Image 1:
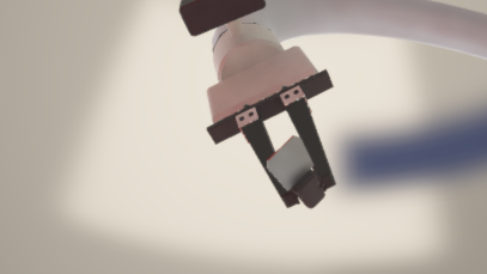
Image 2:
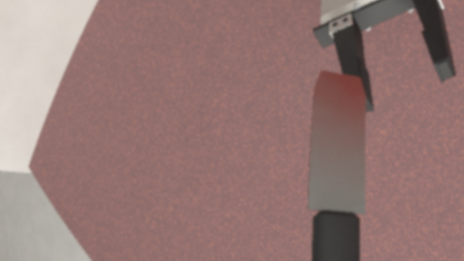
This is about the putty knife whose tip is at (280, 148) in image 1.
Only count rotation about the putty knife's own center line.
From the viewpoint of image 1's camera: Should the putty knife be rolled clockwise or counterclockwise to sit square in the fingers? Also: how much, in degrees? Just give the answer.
Clockwise, 19°
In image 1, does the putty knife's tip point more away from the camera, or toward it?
Toward
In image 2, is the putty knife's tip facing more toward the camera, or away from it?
Away
